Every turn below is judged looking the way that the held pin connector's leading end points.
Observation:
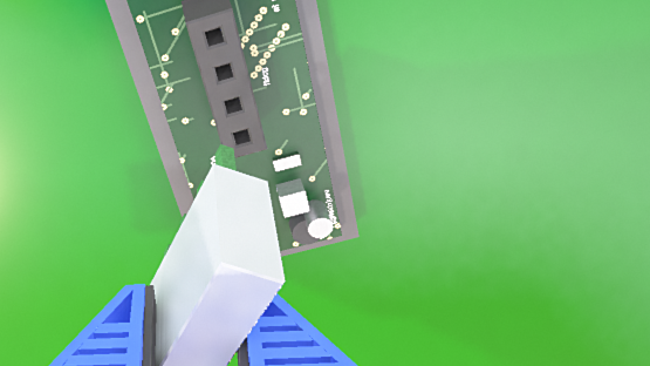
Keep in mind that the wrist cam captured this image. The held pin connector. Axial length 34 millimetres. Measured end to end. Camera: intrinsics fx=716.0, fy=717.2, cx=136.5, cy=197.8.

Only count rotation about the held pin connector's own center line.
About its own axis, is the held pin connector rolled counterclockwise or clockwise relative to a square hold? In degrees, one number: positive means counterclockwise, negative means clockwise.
-26

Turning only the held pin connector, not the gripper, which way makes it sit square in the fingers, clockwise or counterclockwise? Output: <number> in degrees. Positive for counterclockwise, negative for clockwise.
26
